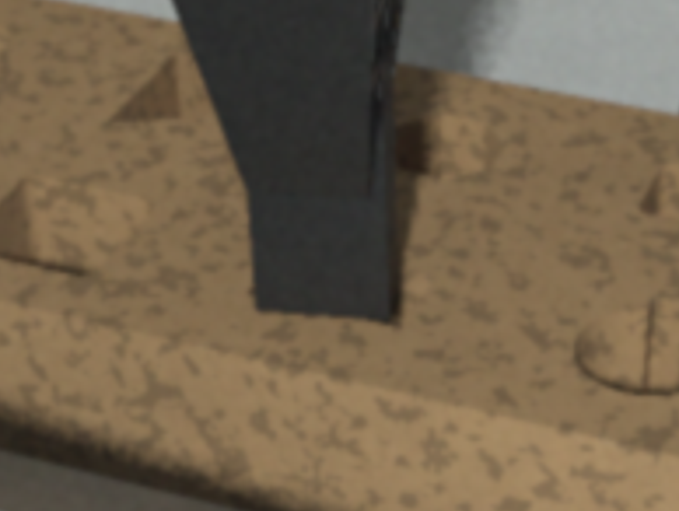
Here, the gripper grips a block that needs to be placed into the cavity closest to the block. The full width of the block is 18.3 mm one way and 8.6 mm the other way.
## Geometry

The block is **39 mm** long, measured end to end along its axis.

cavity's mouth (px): (340, 285)
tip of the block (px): (327, 301)
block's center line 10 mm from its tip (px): (324, 240)
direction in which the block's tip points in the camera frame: [0.00, 0.79, 0.61]
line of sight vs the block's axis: 55°
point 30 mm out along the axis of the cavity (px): (335, 93)
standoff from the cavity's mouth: 0.3 mm
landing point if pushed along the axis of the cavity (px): (327, 303)
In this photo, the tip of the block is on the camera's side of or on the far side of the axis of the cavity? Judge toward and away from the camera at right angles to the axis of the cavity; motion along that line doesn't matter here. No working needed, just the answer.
camera's side
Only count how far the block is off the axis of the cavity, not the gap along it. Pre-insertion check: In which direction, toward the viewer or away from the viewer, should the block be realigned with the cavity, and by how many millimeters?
Away from the viewer, 4.2 mm
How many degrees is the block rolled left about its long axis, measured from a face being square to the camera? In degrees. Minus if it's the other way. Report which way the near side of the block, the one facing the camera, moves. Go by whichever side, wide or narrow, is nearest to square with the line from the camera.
12
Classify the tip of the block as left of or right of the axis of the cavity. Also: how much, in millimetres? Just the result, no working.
1.9 mm left
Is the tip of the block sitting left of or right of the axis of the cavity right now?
left
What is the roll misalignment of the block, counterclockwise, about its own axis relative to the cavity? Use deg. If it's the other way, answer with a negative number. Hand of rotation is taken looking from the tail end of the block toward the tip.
13
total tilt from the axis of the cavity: 1°
